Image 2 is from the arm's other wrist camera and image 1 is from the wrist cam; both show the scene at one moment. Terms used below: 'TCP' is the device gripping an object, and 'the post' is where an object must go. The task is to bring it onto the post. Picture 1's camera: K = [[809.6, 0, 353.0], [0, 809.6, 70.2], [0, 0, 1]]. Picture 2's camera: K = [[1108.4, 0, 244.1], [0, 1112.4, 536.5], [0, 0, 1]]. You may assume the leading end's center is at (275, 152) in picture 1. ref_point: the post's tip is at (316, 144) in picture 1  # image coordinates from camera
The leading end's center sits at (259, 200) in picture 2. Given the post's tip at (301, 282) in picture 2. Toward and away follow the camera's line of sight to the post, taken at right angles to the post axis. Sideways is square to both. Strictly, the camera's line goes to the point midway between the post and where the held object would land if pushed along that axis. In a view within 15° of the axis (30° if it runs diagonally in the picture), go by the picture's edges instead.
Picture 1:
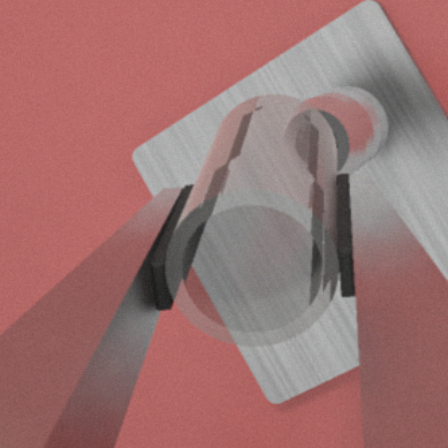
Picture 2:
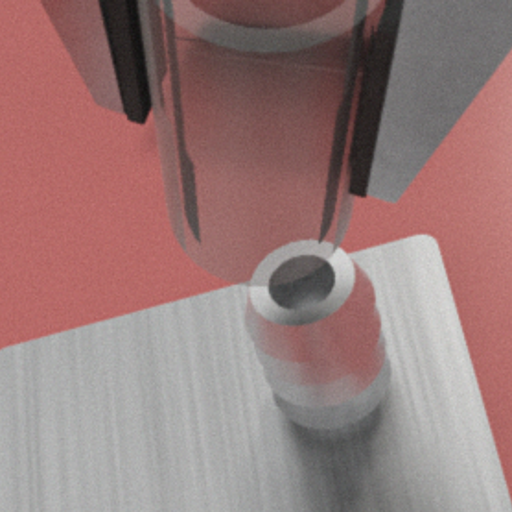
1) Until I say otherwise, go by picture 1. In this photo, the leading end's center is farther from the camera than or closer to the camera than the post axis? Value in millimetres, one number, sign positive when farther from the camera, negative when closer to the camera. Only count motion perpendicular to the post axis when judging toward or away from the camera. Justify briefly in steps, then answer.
Picture 1: leading end at (275, 152), post at (316, 144)
Picture 2: leading end at (259, 200), post at (301, 282)
Let g be the gap along the axis, d the offset away from picture 1's camera, and s the offset downward in picture 1
s ≈ -2.1 mm
In picture 1 it looks 7.1 mm out along the axis: 0.39 g + 0.92 d + 0.02 s = 7.1
In picture 2 it looks 10.4 mm out along the axis: 0.66 g + 0.09 d - 0.75 s = 10.4
Solving: g = 13.1 mm, d = 2.2 mm
Answer: 2.2
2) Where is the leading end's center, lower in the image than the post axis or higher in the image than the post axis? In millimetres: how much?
2.1 mm higher
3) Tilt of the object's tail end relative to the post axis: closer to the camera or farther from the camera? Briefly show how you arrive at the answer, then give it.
Leading end at (275, 152)
30 mm back along its center line: (261, 225)
If it were straight, that would be at (193, 194)
The difference has a component of 38.7 px closer to the camera
At about 6.2 px/mm, that's 38.7 / 6.2 = 6.2 mm
Its tail end leans asin(6.2 / 30) = 12° that way, so its leading end points farther from the camera
Answer: closer
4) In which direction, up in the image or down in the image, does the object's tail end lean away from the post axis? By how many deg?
16° down
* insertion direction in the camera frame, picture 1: [0.30, -0.10, 0.95]
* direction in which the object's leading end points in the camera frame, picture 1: [-0.03, -0.25, 0.97]
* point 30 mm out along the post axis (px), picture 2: (244, 95)
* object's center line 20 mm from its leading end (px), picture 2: (262, 99)
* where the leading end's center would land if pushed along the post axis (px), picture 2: (283, 272)
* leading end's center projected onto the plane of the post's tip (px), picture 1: (301, 139)
